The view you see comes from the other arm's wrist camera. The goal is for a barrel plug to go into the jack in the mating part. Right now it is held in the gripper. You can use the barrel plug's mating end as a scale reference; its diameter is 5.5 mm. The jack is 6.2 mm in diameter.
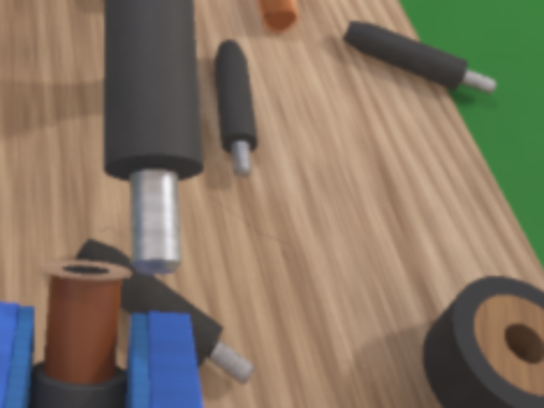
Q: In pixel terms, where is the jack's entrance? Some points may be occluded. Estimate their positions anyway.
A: (85, 270)
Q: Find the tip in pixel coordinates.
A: (156, 271)
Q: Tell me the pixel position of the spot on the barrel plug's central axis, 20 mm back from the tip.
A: (151, 95)
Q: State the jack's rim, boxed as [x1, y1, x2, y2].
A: [61, 265, 110, 275]
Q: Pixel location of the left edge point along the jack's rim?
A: (61, 268)
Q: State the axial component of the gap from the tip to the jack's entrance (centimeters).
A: 0.34
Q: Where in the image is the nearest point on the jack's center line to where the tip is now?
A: (87, 242)
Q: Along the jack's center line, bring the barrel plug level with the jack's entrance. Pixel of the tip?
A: (154, 305)
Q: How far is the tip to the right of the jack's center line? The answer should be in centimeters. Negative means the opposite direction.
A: 0.82
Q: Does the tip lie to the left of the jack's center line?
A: no
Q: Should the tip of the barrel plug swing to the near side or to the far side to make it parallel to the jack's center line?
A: far side
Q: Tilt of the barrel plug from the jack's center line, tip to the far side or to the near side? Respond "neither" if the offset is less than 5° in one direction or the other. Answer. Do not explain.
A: near side
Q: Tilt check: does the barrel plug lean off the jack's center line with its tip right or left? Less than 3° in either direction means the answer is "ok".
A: right
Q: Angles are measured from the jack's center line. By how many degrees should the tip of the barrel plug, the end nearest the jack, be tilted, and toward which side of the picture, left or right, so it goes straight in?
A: 4° to the left
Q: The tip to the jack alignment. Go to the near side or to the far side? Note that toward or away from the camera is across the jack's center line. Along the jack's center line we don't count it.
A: far side
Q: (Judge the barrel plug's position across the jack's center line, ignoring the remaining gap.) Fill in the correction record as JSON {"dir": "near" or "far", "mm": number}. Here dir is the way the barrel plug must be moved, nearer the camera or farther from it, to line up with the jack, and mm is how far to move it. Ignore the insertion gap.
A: {"dir": "far", "mm": 16.1}
